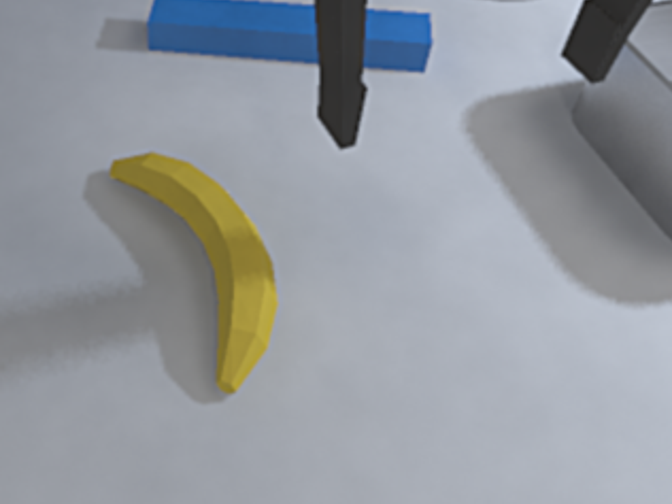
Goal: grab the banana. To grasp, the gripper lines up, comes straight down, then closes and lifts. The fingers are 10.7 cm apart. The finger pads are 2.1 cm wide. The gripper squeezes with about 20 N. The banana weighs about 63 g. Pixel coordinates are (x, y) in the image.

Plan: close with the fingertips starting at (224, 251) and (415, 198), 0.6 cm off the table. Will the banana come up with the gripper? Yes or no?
No
